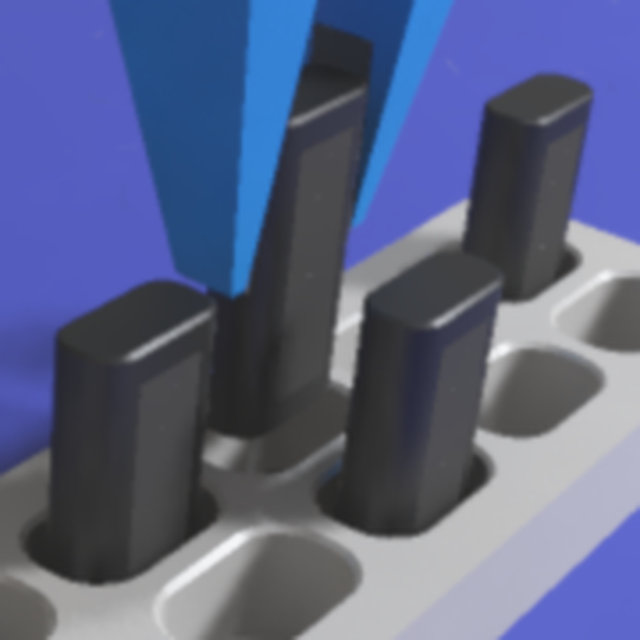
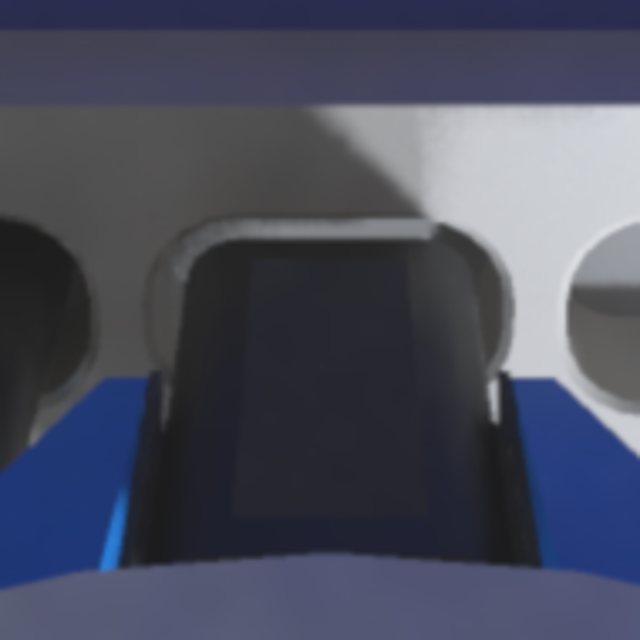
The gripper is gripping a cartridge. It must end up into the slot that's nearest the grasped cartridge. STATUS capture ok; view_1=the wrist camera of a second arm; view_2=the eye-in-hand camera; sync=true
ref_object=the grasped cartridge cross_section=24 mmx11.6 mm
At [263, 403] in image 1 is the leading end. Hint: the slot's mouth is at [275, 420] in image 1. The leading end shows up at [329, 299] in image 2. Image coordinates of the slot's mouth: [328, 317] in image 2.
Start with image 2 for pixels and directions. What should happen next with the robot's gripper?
Shift the cartridge 2.6 mm away from the camera. Then slide it straight in.
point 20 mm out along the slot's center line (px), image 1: [288, 300]
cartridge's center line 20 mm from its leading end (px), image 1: [275, 283]
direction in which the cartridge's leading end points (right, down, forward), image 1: [-0.10, 0.83, 0.55]
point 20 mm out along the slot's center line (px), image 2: [328, 433]
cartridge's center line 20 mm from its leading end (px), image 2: [329, 415]
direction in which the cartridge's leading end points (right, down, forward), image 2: [0.00, -0.37, 0.93]
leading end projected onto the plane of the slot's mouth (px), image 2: [329, 289]
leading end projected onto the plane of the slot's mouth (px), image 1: [262, 413]
